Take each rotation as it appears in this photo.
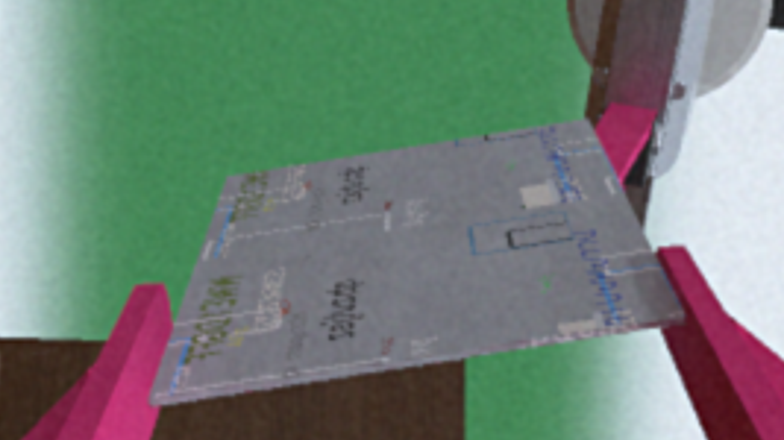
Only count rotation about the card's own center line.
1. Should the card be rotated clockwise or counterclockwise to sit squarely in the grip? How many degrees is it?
clockwise, 5°

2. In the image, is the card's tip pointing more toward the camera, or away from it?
away
